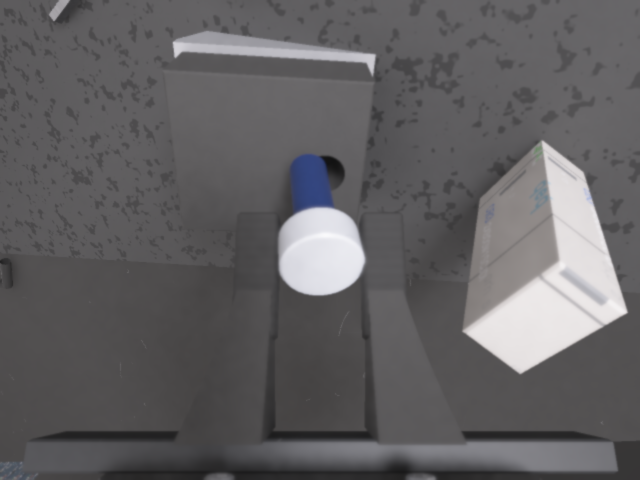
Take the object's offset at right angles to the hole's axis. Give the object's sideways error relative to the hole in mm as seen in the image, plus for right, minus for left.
-4.8 mm
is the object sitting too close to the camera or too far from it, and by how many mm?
too close to the camera, 2.7 mm
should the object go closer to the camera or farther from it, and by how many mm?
farther from the camera, 2.7 mm
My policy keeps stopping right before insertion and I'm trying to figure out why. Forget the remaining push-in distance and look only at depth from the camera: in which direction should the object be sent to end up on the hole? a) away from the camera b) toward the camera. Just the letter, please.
a
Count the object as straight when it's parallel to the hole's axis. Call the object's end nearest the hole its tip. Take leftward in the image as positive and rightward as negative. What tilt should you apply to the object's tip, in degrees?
-5°
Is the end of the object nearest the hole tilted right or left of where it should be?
left
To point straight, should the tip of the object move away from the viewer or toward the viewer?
away
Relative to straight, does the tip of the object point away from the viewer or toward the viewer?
toward
